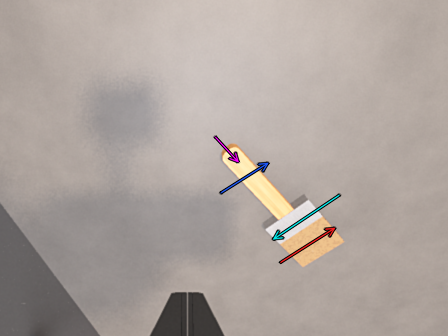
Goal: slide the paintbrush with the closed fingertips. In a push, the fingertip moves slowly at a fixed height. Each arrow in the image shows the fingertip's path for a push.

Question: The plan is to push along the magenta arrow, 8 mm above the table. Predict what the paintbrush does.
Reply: It slides along with almost no turn.
